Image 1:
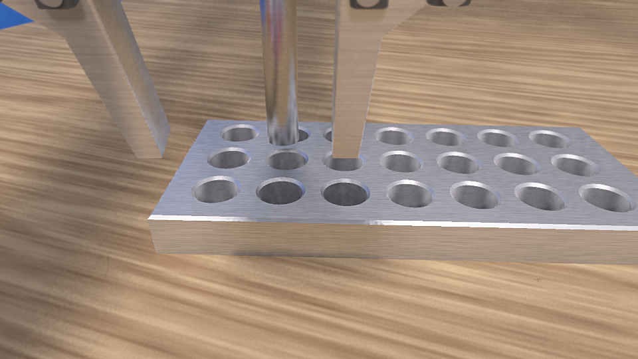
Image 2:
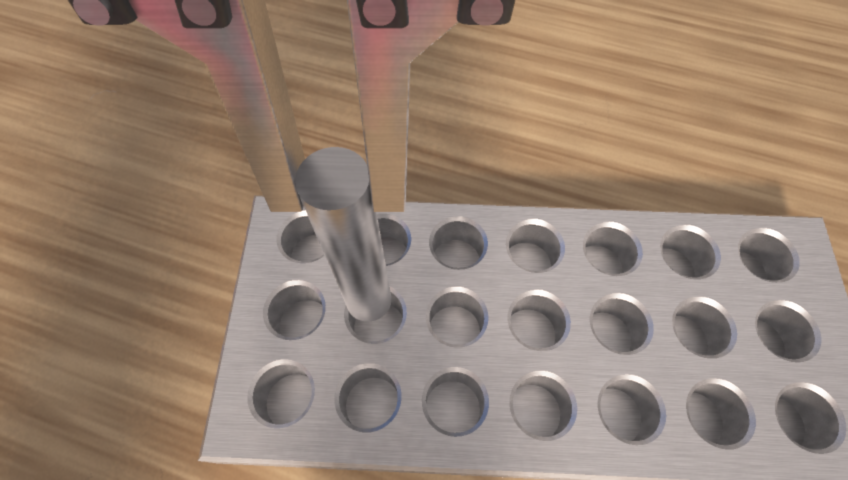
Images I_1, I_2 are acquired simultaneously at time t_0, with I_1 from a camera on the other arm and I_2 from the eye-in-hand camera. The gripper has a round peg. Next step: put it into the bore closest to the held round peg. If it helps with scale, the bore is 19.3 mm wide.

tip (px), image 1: (283, 138)
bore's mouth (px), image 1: (286, 158)
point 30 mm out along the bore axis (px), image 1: (284, 101)
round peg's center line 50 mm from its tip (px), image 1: (279, 33)
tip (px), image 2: (368, 299)
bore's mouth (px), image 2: (375, 312)
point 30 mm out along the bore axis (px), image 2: (366, 282)
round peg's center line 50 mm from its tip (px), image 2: (349, 233)
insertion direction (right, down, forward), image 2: [0.00, 0.43, 0.90]
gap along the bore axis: 10 mm
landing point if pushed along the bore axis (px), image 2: (371, 309)
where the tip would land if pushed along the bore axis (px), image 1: (283, 157)
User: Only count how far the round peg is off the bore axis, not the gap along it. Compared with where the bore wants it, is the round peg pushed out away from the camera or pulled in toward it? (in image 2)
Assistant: Pushed out
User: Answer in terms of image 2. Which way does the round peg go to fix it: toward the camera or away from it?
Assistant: Toward the camera, 2 mm.
